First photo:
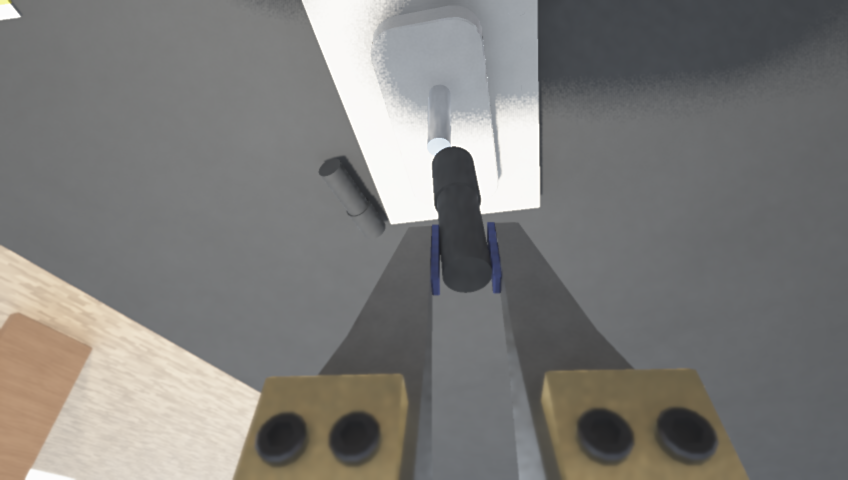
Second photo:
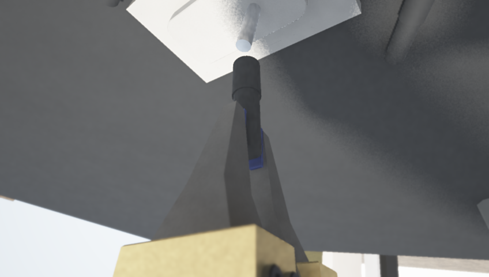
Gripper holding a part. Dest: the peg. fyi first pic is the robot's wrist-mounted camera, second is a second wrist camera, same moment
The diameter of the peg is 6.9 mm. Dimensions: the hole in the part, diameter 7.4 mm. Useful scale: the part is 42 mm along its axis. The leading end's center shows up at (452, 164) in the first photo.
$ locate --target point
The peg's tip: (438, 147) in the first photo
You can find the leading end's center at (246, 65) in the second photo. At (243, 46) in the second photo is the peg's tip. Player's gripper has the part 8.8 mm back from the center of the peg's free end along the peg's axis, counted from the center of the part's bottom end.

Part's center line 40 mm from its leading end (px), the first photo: (466, 267)
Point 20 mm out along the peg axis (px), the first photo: (438, 198)
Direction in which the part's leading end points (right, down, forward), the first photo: [-0.02, -0.65, 0.76]
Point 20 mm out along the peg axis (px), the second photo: (233, 80)
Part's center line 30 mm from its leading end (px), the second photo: (246, 123)
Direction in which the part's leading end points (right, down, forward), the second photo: [0.00, -0.84, 0.54]
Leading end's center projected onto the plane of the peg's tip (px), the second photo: (250, 51)
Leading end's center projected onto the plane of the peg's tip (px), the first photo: (452, 143)

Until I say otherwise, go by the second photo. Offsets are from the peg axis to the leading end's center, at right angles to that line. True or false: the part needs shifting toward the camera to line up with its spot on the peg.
True

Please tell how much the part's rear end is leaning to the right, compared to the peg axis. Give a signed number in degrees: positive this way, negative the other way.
+10.5

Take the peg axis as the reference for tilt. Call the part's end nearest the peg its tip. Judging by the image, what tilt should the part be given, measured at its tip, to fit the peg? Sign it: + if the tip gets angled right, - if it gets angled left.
10.5°

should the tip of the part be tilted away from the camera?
no

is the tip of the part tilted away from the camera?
yes

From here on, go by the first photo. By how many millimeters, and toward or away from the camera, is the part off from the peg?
1 mm toward the camera.

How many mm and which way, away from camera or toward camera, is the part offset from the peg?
1 mm toward the camera.
